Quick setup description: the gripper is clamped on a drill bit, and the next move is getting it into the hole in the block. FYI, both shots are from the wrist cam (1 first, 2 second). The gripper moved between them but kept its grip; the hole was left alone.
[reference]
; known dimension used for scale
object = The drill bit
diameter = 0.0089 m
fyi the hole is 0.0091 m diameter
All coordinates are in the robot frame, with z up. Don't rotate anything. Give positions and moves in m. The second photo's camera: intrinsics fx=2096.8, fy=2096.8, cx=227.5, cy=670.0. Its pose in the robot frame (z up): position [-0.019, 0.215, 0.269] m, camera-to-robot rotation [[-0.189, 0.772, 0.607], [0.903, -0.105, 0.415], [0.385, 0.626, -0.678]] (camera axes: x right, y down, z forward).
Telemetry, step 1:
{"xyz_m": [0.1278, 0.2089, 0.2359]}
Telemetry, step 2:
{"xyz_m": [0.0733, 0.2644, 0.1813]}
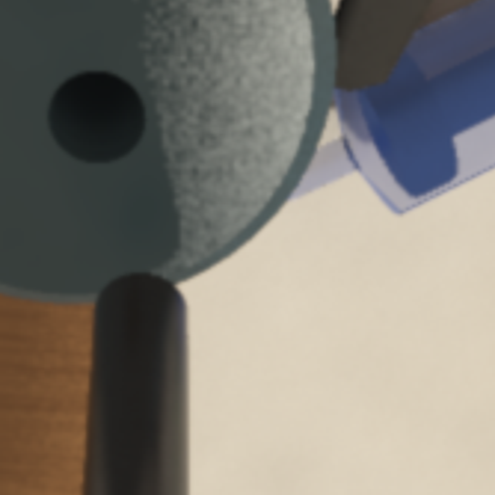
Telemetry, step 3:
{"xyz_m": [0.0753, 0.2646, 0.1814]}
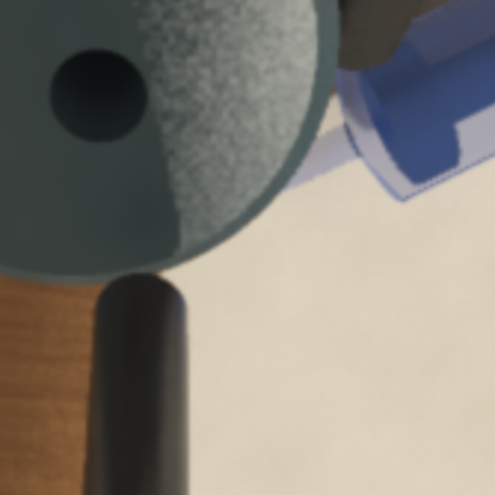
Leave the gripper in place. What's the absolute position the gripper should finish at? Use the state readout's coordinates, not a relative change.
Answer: [0.0753, 0.2646, 0.1814]
